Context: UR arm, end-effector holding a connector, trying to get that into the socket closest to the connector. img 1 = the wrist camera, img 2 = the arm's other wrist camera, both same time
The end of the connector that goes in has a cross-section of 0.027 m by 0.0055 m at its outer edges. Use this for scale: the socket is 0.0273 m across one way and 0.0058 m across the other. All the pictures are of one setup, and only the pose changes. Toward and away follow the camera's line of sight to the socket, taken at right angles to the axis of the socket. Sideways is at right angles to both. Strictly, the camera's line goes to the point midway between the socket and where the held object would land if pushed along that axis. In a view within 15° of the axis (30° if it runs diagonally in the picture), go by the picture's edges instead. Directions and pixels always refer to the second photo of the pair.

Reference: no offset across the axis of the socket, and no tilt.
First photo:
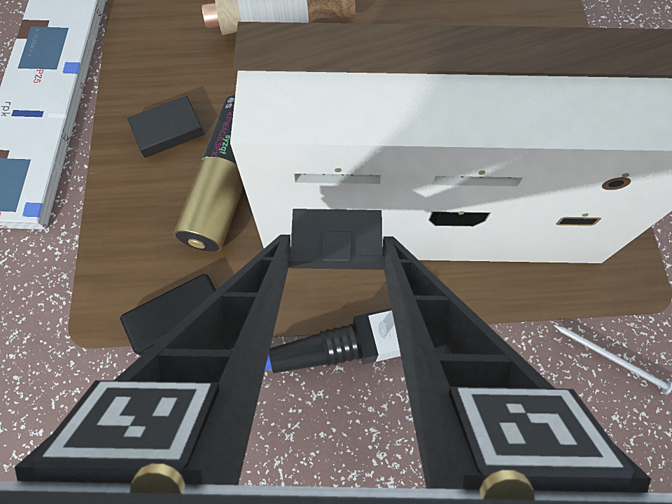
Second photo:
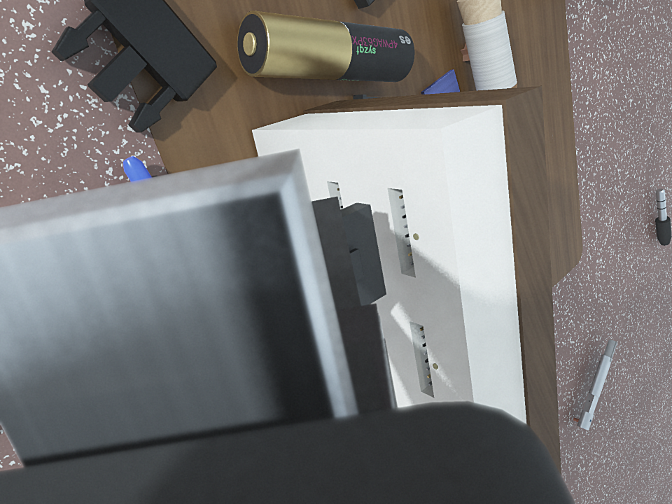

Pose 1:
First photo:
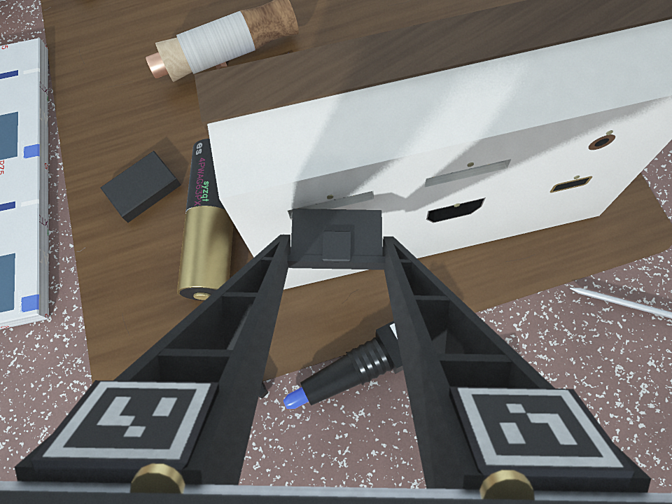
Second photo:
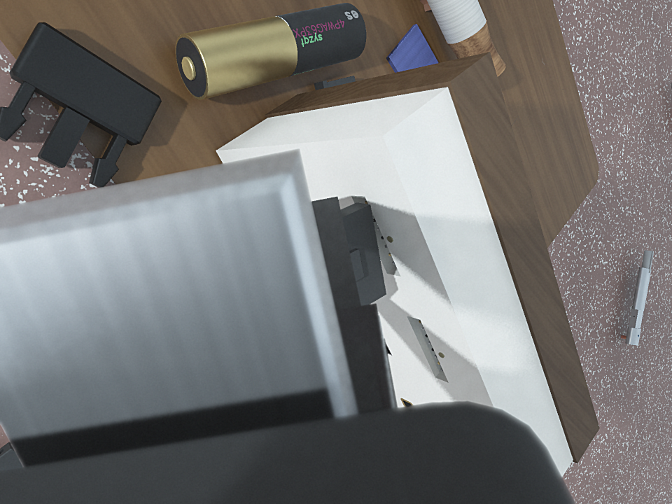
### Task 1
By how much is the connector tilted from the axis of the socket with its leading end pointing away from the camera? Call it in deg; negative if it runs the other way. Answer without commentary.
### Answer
8
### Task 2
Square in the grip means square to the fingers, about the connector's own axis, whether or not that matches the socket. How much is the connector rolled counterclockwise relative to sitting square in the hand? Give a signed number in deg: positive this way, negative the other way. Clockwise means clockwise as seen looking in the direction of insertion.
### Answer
0
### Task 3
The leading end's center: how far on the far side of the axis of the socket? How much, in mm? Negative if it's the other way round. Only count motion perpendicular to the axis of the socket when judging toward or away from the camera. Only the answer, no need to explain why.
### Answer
-0.8
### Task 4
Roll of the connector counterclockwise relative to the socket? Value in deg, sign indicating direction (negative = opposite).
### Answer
-4
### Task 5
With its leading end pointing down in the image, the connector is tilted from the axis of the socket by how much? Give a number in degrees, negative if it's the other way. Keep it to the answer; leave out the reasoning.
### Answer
11
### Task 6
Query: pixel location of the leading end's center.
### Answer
(372,248)
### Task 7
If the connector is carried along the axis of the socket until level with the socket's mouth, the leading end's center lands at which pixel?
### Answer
(381,240)
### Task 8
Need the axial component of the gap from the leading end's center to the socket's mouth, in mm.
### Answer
3.9

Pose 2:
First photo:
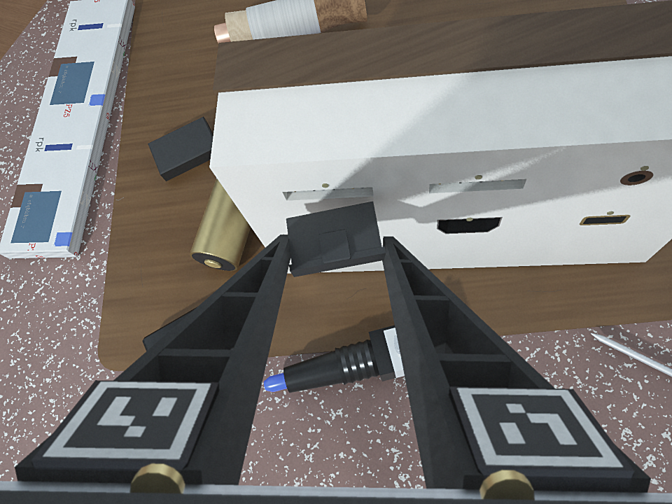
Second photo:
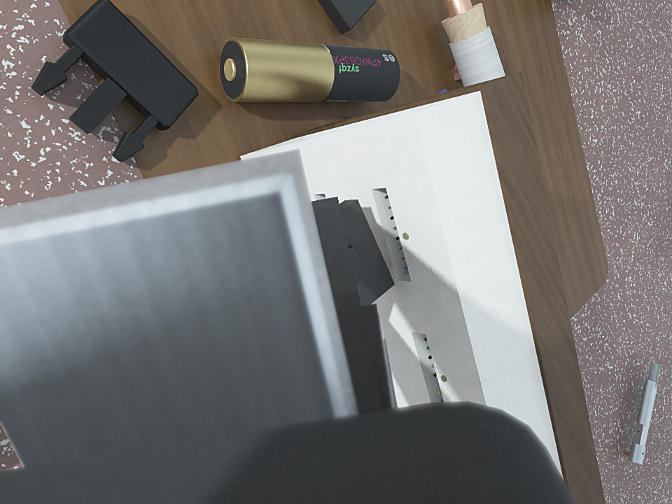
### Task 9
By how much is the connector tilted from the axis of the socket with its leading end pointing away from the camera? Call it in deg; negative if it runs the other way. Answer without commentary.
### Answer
-4
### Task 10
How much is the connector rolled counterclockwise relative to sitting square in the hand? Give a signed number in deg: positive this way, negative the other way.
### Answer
8
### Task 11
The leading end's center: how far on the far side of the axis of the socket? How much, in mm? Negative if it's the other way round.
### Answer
3.6
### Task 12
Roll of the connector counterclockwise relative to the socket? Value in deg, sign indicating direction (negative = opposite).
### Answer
0
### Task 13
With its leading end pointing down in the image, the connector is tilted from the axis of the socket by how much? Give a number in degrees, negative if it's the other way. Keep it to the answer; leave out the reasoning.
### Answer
-8
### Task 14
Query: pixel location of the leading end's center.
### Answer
(371,242)
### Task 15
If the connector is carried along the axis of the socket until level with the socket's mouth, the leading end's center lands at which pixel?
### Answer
(382,236)
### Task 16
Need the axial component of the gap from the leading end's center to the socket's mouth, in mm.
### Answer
4.6
